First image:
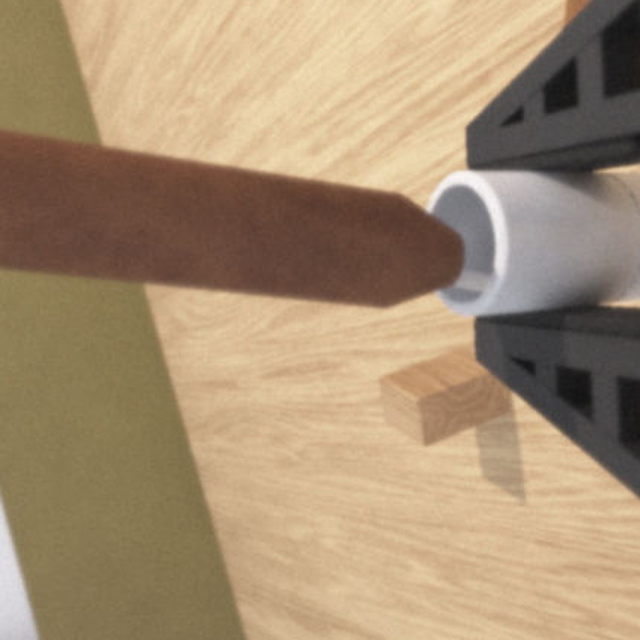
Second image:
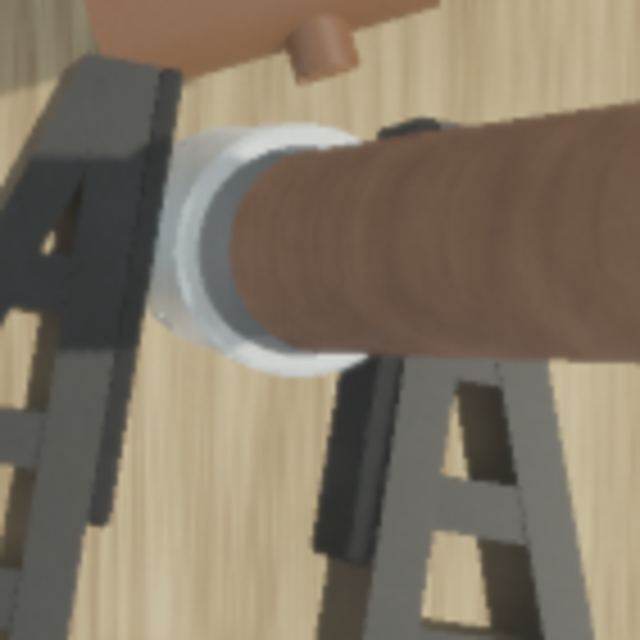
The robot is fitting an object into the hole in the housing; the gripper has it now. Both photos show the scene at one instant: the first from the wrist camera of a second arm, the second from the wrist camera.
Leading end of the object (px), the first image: (450, 258)
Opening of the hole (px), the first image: (459, 244)
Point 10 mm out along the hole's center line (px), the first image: (374, 247)
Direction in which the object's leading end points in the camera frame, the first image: [0.91, 0.12, 0.39]
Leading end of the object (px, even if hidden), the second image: (281, 253)
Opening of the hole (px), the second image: (302, 251)
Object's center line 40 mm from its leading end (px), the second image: (599, 235)
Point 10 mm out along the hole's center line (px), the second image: (338, 257)
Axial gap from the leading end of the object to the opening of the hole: 1.4 mm
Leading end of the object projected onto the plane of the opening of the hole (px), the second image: (277, 252)
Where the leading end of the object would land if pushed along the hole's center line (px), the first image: (461, 258)

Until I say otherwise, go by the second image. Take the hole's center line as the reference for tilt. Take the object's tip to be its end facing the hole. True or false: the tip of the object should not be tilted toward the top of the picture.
False

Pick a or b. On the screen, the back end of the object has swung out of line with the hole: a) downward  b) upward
b

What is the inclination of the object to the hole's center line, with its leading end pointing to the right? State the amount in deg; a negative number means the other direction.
-10

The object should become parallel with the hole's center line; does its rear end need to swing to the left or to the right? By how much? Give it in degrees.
Left, 10 degrees

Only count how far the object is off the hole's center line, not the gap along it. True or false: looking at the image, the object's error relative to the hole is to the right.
False

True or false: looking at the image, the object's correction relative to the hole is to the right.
True

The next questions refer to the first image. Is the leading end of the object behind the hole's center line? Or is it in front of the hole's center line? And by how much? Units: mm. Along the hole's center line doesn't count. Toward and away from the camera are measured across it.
In front, 0.3 mm

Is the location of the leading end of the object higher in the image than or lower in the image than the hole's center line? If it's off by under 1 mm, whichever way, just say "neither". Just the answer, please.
Lower

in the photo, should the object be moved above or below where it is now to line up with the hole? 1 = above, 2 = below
1

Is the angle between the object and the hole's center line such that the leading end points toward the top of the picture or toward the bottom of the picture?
Down

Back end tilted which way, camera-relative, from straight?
Away from the camera.

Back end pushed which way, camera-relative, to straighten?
Toward the camera.
